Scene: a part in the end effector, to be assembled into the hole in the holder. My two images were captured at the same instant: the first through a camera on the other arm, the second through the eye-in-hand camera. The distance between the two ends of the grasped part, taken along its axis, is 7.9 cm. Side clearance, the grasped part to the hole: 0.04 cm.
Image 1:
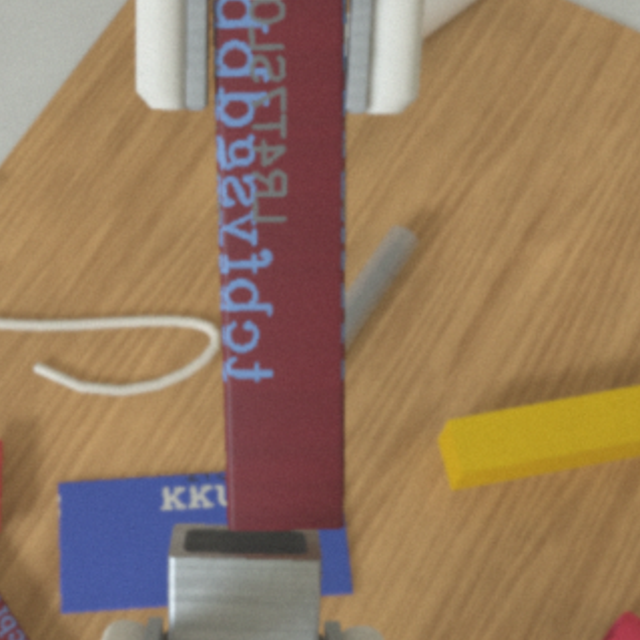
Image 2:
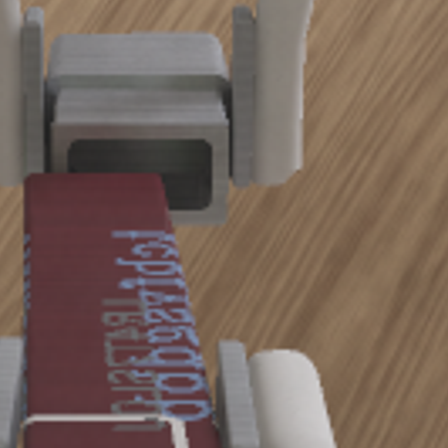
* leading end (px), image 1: (285, 519)
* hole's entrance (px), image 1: (245, 541)
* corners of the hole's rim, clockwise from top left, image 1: (186, 528), (305, 531), (308, 555), (182, 552)
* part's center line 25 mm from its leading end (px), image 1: (283, 343)
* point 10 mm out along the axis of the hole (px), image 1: (246, 472)
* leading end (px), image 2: (92, 205)
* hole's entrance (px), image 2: (140, 174)
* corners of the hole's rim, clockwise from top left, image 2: (67, 138), (212, 138), (212, 210), (68, 210)
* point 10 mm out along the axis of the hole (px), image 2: (141, 201)
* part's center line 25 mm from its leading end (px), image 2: (100, 280)
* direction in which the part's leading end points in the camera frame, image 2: [0.01, -0.25, 0.97]
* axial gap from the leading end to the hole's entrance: 2.1 mm
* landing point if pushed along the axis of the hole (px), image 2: (93, 199)
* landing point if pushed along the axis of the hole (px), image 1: (285, 534)

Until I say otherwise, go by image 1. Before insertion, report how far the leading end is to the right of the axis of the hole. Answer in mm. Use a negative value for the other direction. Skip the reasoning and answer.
5.5

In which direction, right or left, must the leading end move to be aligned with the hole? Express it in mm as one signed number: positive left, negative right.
5.5

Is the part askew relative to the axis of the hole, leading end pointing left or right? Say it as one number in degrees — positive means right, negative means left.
2.3

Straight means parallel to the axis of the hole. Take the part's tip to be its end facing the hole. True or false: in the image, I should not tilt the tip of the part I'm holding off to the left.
False

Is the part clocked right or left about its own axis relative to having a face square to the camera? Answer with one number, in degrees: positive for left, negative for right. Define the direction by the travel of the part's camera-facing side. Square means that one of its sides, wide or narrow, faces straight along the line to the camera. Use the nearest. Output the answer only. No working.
-0.5

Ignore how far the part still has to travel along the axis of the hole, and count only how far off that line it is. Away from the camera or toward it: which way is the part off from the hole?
away

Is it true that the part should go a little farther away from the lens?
No

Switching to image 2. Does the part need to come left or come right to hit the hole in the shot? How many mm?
Right, 5.5 mm
